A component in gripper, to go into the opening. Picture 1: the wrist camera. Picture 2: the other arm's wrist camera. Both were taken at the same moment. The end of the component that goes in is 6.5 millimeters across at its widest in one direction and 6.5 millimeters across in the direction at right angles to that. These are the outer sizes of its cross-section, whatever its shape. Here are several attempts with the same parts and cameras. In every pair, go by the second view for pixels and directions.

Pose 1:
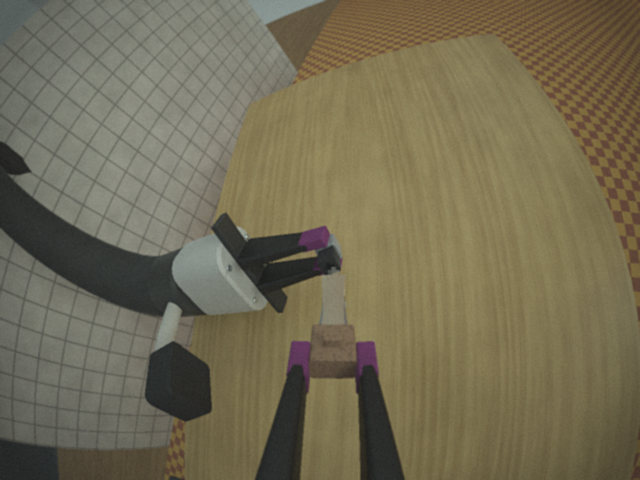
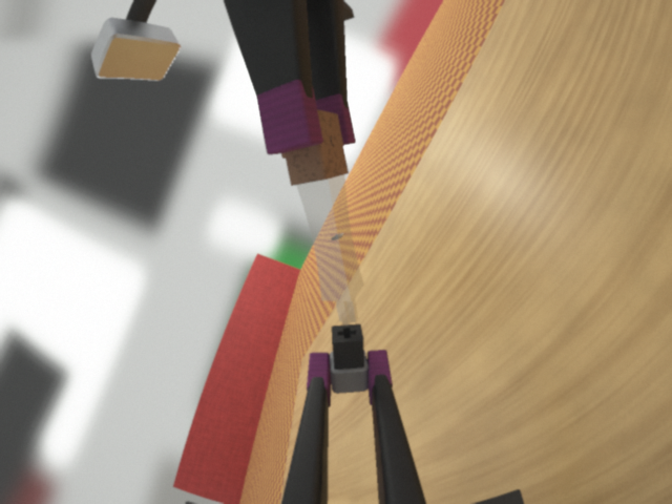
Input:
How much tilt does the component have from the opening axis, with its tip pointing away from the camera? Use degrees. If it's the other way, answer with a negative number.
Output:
0

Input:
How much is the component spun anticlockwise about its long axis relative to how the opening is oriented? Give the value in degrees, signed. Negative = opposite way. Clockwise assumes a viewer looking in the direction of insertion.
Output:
-25

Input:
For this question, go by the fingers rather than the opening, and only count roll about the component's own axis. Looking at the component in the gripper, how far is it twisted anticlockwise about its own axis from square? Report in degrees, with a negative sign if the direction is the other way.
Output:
0

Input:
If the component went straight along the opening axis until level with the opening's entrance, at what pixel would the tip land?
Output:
(349, 329)

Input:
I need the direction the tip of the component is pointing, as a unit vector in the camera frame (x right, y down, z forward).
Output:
[0.18, 0.94, 0.29]

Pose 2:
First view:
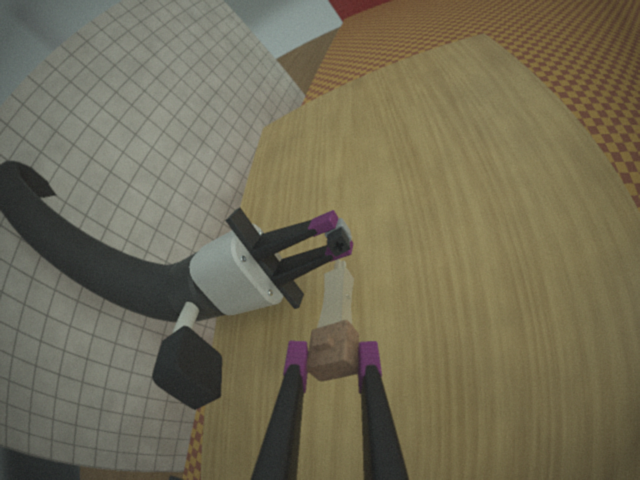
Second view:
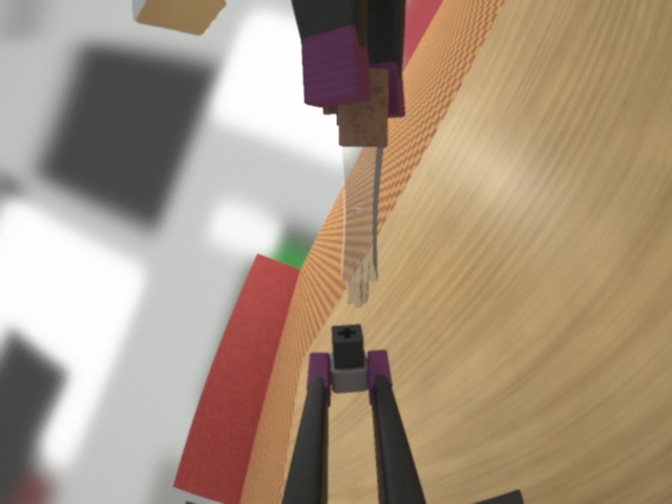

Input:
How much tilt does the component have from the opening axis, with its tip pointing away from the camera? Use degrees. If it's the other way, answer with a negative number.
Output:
+5

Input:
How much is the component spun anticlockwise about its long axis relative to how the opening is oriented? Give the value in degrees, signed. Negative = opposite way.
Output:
-2

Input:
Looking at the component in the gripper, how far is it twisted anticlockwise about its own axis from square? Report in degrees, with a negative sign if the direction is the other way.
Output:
+30

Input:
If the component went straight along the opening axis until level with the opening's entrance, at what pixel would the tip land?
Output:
(358, 334)

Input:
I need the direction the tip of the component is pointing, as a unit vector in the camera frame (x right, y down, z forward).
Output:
[0.01, 0.92, 0.39]

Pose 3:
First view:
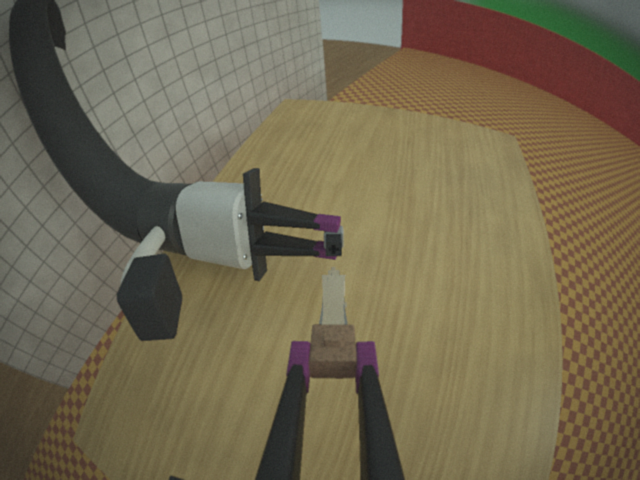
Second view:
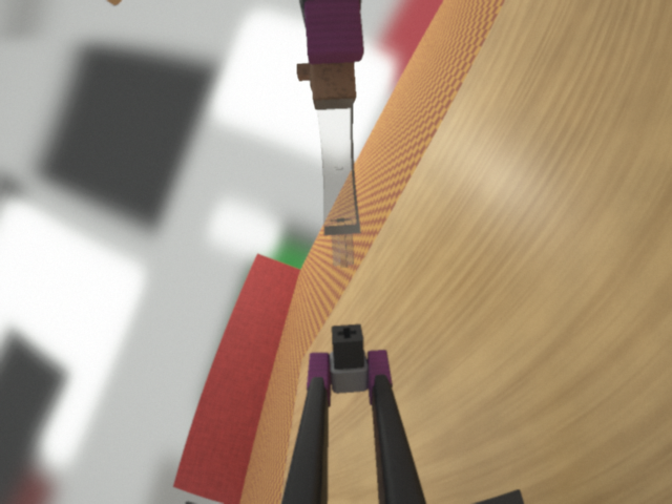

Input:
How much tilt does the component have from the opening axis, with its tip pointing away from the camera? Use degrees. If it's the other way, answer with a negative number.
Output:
0

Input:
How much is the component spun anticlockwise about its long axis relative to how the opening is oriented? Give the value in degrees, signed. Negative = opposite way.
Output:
0

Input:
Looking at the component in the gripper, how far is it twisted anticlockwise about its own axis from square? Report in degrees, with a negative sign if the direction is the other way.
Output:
0

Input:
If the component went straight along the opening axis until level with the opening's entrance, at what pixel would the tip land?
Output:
(347, 332)

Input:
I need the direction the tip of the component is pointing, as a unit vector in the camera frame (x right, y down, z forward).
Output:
[0.06, 0.95, 0.30]
